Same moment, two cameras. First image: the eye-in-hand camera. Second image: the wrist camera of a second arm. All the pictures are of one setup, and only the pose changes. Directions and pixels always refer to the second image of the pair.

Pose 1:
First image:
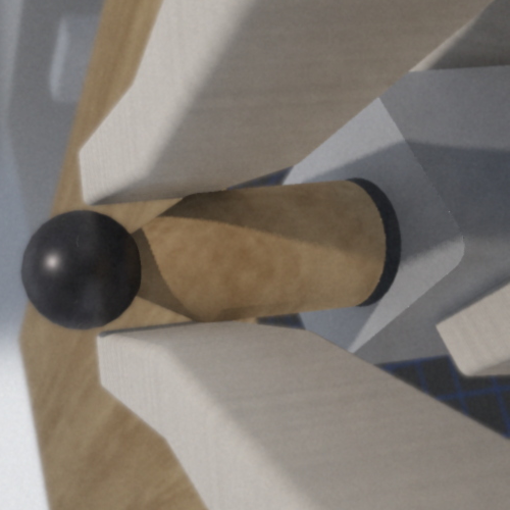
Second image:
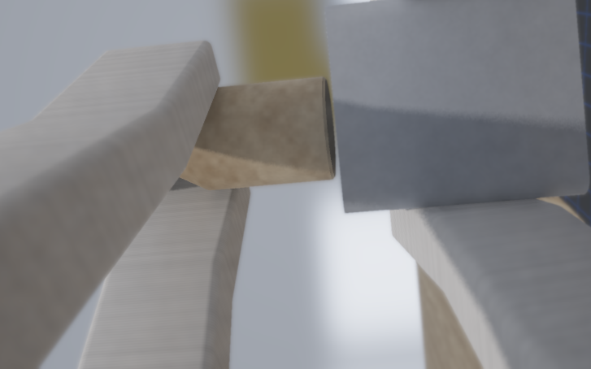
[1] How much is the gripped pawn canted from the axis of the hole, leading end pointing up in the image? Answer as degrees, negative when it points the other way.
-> 0
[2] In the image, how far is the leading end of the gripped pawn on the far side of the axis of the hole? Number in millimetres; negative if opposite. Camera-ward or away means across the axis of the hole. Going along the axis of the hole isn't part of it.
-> 0.0
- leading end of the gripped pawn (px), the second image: (331,127)

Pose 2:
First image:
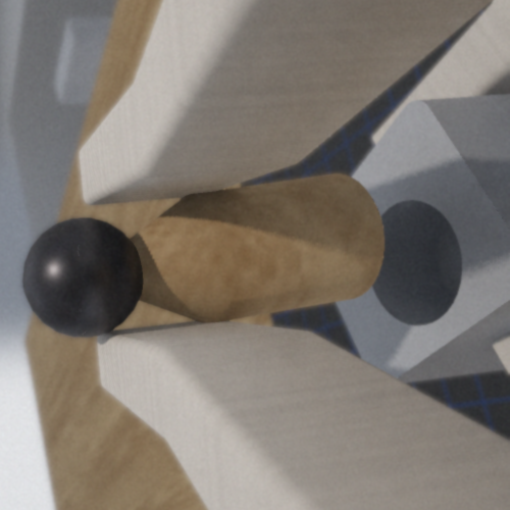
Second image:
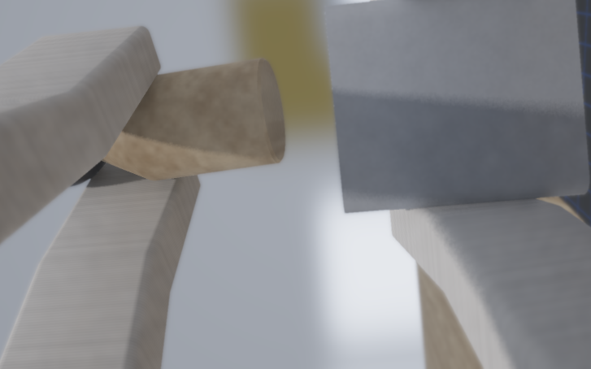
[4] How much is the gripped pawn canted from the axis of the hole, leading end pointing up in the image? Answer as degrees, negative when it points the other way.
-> +3
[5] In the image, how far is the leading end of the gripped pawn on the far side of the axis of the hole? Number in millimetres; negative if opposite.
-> -3.2
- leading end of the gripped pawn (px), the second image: (274,110)

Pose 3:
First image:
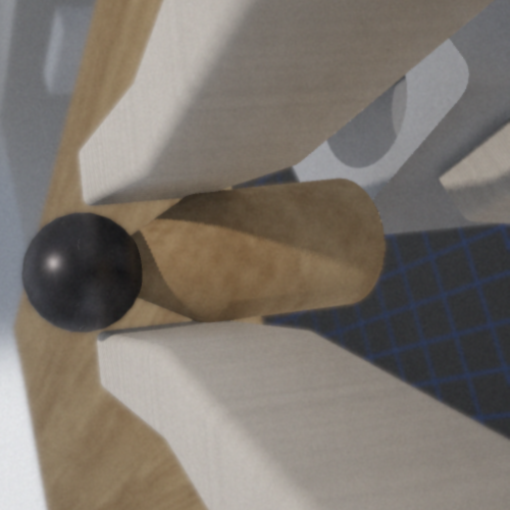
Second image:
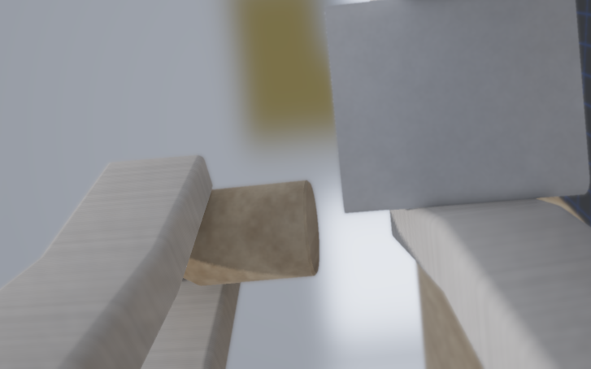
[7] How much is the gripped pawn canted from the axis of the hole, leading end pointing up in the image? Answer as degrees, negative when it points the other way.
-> +1
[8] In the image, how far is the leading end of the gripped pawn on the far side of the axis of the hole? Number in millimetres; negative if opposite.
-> +10.9
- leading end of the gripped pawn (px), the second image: (313,226)

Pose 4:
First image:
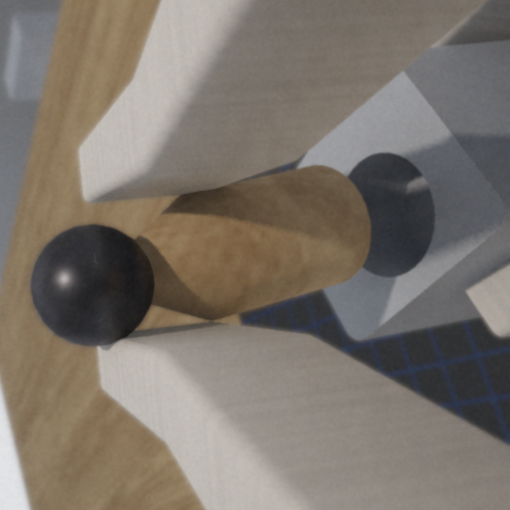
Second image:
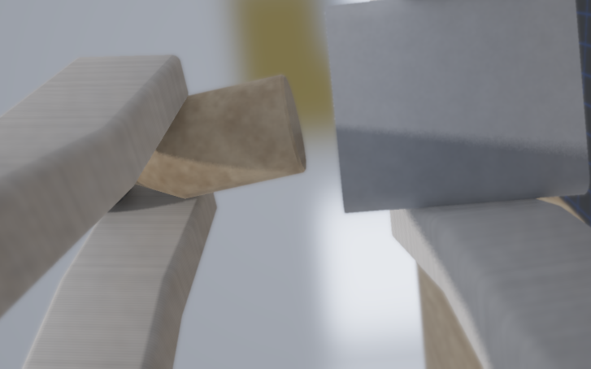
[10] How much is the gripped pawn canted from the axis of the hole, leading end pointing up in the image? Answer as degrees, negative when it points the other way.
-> +7
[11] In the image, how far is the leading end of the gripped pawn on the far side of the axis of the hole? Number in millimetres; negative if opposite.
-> +2.4
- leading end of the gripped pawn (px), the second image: (295,122)

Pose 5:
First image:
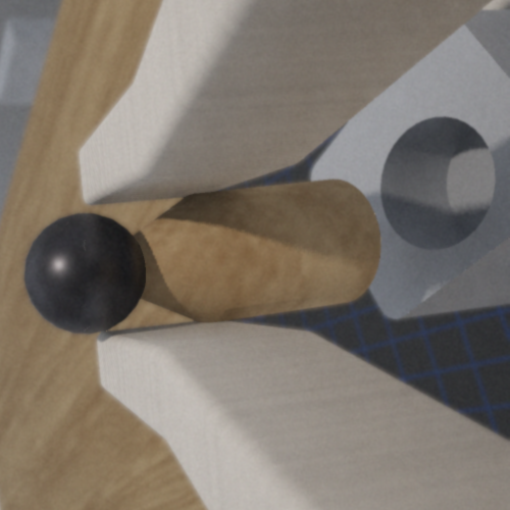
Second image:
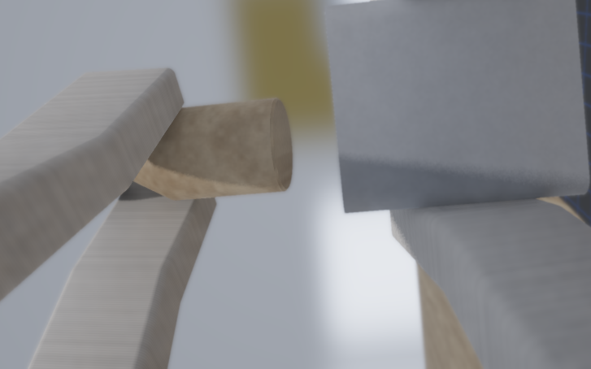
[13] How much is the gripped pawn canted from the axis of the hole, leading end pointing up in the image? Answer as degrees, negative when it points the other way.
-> 0
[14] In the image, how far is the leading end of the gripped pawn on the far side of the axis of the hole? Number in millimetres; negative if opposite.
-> +9.2
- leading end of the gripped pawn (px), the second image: (283,144)
